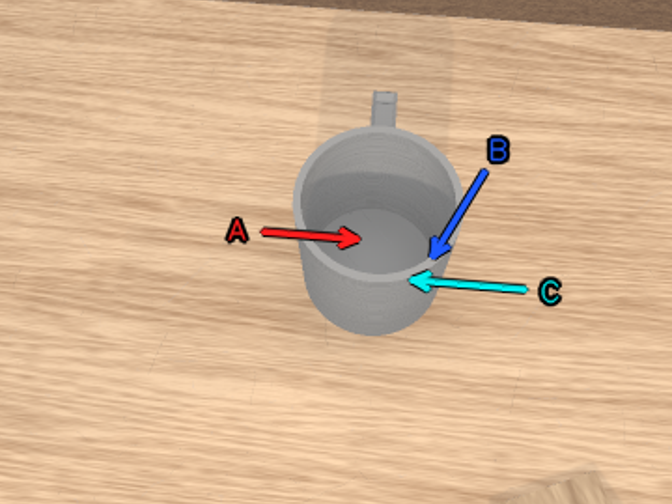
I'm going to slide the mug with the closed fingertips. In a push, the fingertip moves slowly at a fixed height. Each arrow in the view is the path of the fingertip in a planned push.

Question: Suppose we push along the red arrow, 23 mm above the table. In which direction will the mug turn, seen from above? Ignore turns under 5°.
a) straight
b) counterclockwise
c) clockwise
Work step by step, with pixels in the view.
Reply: The push goes from (263, 231) to (356, 239).
In the view, it goes mostly right.
The center of mass is at (374, 230). Projected to the push's height, it's at (373, 242).
The push's line passes through the center of mass.
Pushing right, through the center of mass, slides it with almost no turn.
Answer: a
